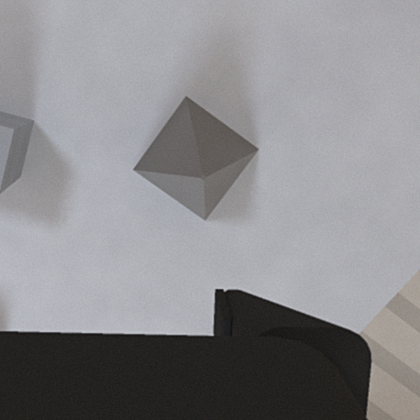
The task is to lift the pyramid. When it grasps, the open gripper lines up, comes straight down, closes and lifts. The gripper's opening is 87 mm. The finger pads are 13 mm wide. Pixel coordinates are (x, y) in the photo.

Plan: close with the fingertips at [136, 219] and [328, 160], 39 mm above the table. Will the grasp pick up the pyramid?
No
